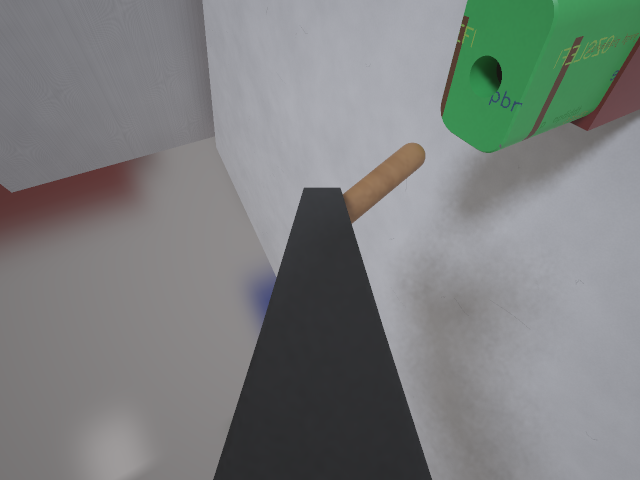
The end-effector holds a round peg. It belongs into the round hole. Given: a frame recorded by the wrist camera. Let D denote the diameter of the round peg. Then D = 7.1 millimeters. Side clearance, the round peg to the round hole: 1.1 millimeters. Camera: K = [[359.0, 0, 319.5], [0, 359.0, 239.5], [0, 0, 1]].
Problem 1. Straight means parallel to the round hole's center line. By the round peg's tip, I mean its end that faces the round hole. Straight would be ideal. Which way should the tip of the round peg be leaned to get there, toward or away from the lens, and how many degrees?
Away from the lens, 1.9°
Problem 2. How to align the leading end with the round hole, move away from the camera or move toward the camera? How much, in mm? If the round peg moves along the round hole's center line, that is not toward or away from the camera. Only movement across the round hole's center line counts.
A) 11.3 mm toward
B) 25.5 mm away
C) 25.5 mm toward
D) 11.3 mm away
A
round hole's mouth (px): (485, 77)
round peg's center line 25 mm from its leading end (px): (351, 205)
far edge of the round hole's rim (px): (470, 83)
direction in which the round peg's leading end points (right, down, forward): [0.75, -0.62, 0.22]
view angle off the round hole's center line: 41.3°
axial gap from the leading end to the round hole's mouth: 14.3 mm
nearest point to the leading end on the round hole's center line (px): (439, 90)
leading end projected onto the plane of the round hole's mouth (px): (461, 134)
